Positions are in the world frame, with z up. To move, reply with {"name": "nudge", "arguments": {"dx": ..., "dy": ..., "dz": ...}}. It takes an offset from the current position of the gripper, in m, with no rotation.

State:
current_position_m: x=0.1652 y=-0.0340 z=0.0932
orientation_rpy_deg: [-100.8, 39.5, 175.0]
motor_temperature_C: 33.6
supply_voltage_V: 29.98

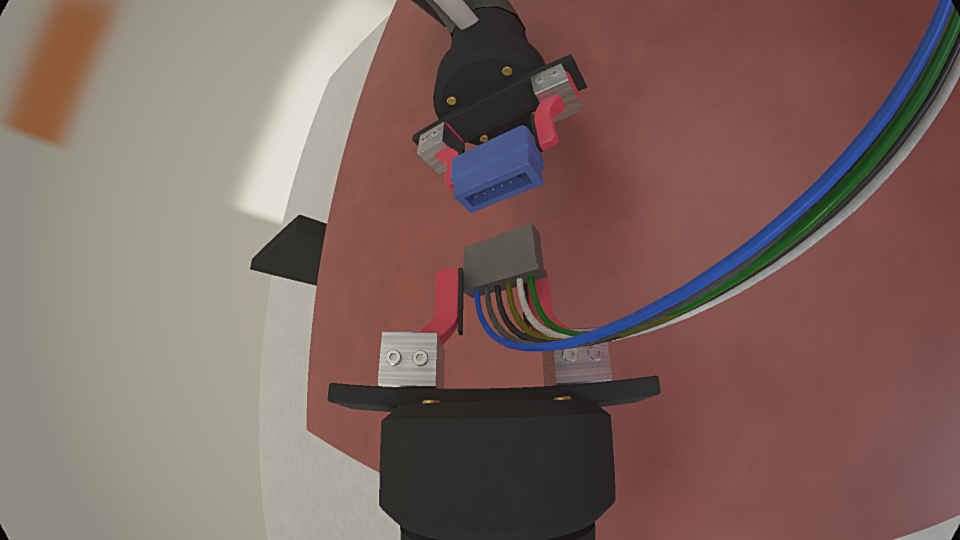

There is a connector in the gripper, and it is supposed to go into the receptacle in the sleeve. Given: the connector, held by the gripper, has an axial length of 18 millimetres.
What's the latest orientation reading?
[-100.8, 39.5, 175.0]

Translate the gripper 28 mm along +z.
{"name": "nudge", "arguments": {"dx": 0.0000, "dy": 0.0000, "dz": 0.0280}}
